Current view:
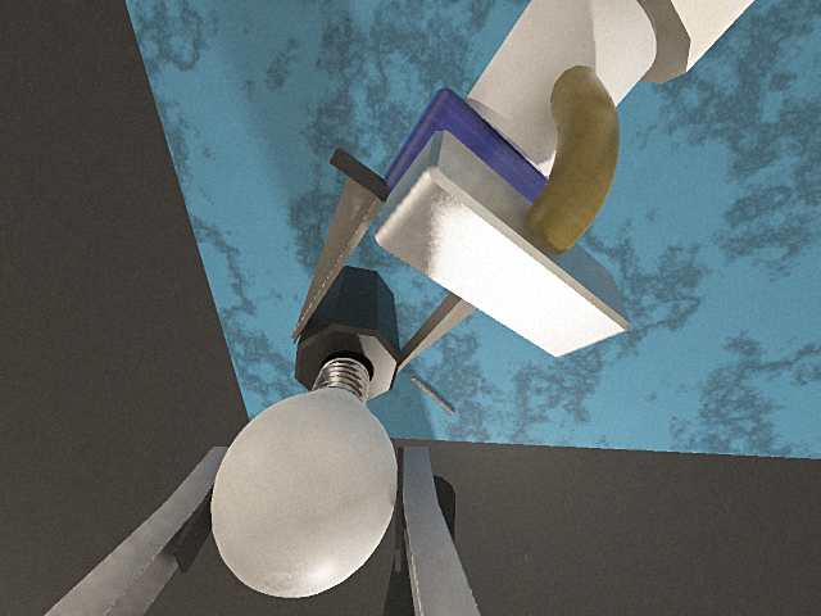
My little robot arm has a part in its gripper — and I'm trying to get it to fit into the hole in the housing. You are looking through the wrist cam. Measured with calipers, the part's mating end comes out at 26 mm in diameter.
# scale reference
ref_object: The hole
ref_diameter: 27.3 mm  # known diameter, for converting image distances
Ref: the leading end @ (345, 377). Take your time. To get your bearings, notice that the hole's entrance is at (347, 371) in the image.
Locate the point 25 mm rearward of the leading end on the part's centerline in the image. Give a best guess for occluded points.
(334, 410)
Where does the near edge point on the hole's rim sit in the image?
(349, 350)
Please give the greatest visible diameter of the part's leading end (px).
47
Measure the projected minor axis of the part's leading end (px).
39
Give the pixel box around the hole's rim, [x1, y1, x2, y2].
[320, 350, 374, 390]
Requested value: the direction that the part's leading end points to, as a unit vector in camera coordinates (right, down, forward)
[-0.01, -0.36, 0.93]
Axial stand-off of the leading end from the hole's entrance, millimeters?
2.2 mm
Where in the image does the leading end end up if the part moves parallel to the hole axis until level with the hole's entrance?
(345, 374)
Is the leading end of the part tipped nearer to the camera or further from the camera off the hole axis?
further
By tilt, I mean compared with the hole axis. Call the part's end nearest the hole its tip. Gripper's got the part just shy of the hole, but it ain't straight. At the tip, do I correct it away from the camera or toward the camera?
Toward
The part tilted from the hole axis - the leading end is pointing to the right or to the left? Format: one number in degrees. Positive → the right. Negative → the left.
7
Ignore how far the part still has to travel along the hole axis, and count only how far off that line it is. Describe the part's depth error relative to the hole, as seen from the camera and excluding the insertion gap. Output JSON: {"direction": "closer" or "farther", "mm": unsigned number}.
{"direction": "farther", "mm": 2.2}
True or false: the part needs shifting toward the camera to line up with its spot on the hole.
True
